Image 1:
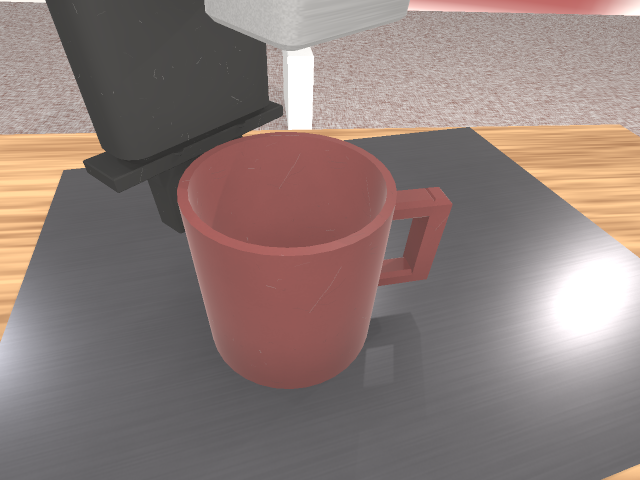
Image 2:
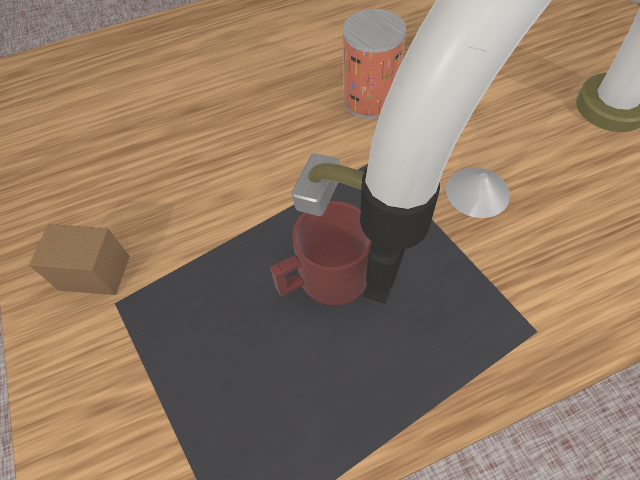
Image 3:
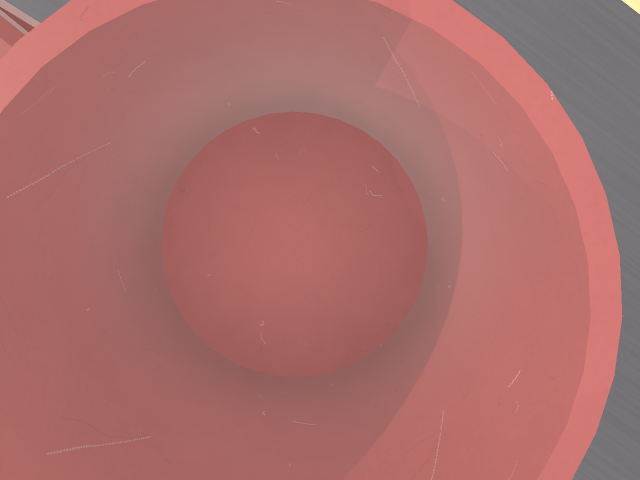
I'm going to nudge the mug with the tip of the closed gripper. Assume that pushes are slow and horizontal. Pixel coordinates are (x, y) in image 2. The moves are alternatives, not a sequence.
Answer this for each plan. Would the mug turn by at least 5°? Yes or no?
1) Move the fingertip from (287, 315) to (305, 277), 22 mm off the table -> Yes
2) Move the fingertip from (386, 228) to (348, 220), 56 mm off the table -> Yes
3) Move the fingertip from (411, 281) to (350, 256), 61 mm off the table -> No
